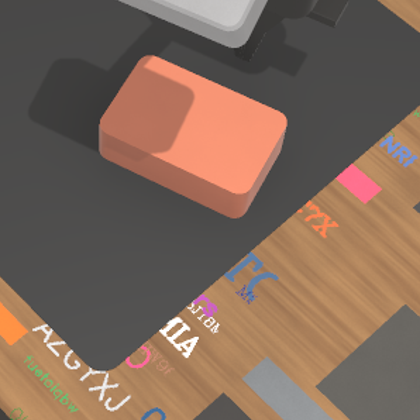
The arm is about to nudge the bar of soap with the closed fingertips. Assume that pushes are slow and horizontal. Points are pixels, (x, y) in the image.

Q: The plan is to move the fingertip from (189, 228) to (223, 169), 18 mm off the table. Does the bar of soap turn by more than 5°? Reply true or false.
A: true

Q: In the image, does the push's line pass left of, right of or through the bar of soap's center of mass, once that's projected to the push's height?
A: Right of it

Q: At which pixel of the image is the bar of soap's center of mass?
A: (191, 135)

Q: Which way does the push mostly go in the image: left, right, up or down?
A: up
